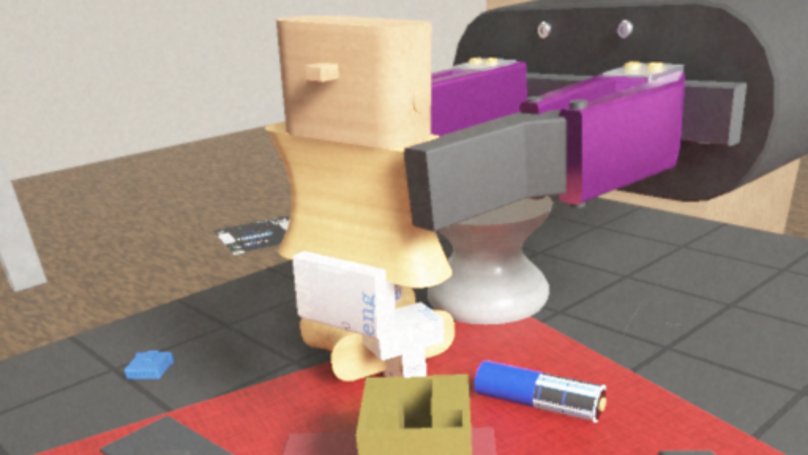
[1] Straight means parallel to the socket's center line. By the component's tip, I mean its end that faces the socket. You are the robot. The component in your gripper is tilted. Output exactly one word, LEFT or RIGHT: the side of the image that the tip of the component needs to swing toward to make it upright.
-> RIGHT
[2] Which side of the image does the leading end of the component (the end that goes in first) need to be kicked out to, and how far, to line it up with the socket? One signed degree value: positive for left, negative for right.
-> -3°
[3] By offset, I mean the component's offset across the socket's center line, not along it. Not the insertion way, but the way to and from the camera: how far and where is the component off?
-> 16.0 mm too far from the camera
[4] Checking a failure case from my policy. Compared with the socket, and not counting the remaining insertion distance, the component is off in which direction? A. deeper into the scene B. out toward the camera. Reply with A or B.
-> A
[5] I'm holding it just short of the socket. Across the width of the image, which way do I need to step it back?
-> To the right.
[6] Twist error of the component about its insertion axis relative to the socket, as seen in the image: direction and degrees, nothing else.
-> clockwise 29°
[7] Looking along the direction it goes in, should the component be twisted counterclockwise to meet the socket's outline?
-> Yes.
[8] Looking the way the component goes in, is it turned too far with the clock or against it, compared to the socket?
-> With it
